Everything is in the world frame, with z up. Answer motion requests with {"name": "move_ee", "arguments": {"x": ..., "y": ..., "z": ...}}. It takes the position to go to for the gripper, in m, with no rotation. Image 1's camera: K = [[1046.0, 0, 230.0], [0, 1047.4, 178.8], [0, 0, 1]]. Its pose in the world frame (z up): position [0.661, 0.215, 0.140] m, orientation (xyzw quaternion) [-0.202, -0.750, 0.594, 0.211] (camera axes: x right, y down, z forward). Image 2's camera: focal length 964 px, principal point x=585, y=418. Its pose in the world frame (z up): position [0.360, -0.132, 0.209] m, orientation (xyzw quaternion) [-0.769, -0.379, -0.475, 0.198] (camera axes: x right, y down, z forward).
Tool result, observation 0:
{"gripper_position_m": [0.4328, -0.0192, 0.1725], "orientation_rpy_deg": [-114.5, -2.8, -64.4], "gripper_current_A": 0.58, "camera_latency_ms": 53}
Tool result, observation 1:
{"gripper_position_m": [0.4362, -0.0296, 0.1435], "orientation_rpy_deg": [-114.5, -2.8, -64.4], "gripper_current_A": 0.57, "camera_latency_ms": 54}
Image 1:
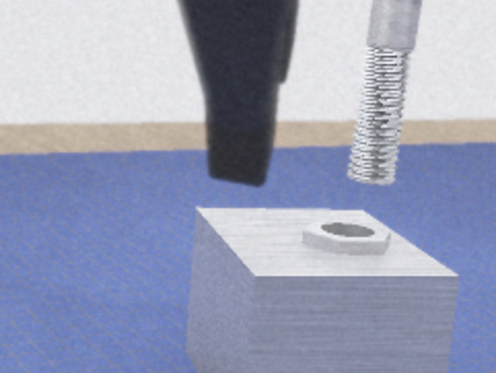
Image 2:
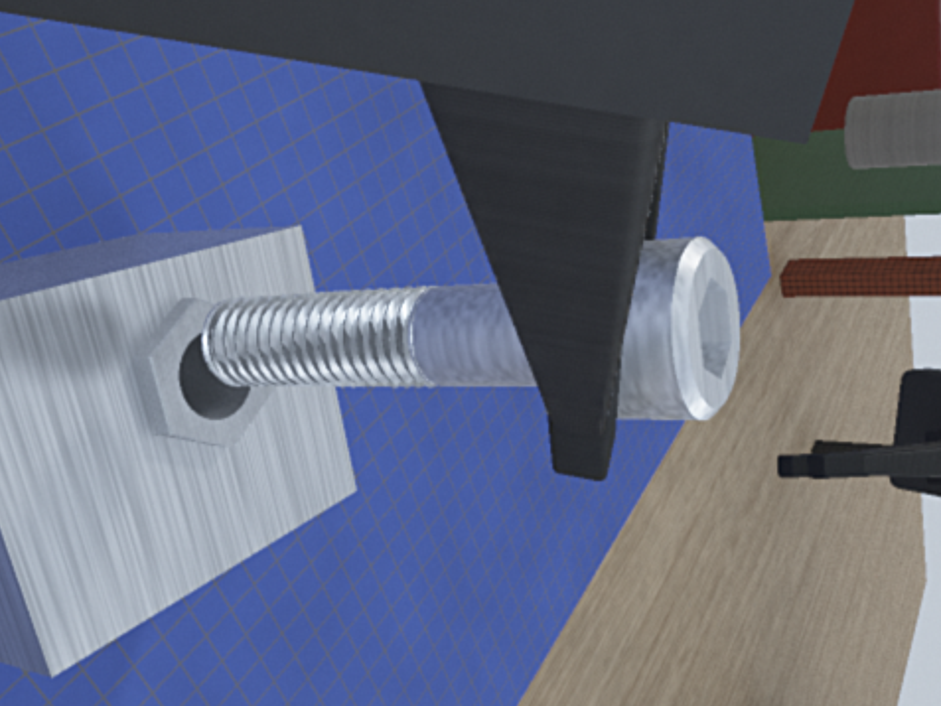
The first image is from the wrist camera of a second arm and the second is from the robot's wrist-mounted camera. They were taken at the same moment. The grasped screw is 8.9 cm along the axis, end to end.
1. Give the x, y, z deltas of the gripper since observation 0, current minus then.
[0.0034, -0.0104, -0.0290]
